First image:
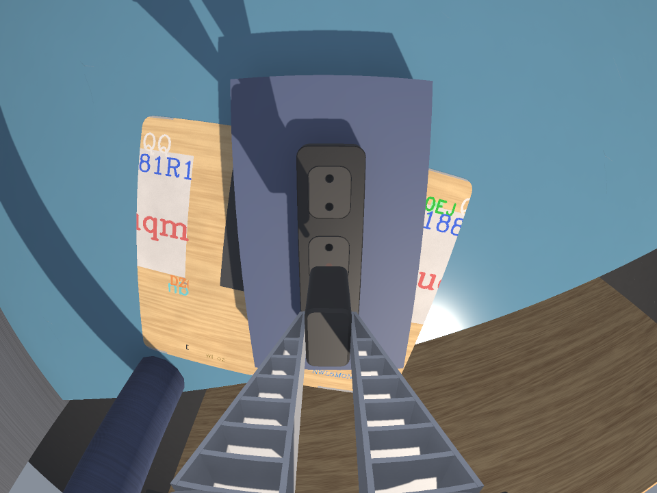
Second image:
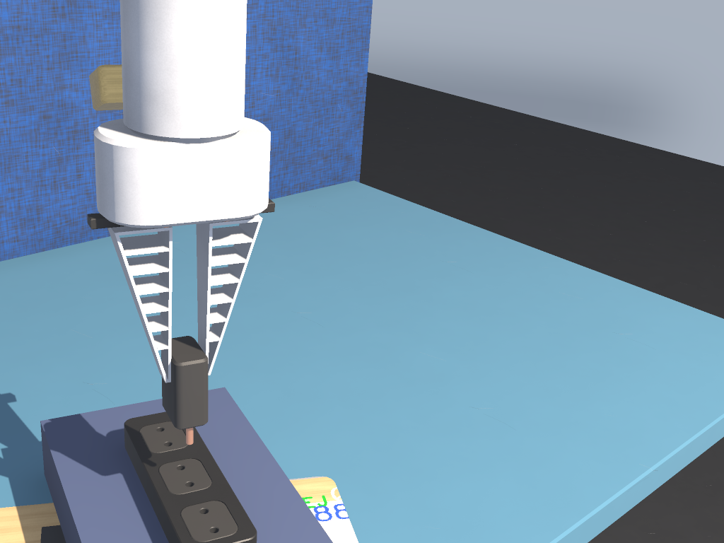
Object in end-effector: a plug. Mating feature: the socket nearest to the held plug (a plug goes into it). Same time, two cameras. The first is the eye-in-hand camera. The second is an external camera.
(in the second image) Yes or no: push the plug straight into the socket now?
Yes. It's lined up and straight, so guide it straight in.
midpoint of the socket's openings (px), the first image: (328, 260)
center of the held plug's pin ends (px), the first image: (328, 279)
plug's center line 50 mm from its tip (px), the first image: (328, 327)
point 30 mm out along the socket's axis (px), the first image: (328, 279)
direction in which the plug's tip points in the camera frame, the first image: [0.01, -0.37, 0.93]
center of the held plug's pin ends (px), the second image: (185, 435)
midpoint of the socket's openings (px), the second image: (185, 475)
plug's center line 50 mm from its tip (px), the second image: (184, 365)
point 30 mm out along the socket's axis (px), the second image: (184, 435)
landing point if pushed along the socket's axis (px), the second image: (185, 475)
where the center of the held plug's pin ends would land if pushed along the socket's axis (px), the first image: (329, 259)
